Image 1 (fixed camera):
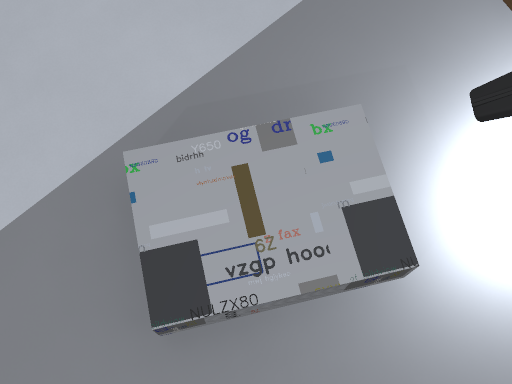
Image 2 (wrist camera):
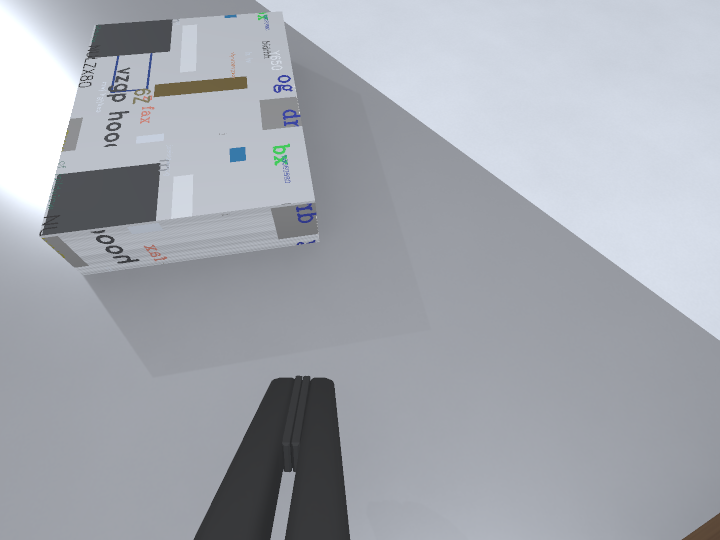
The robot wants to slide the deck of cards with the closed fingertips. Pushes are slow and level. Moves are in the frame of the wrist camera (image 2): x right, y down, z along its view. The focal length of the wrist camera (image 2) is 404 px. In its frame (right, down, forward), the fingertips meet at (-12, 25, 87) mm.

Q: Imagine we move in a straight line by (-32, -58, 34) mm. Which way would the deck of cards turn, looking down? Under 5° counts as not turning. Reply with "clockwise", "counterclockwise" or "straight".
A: straight
